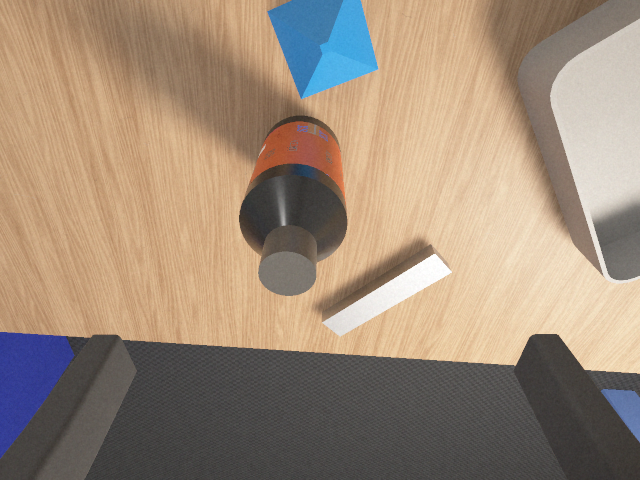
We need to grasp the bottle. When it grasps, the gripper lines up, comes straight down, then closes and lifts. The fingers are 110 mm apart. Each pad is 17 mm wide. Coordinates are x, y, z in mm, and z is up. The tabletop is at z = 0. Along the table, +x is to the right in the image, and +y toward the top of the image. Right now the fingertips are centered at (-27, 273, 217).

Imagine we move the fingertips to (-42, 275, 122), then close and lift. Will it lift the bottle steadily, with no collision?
No
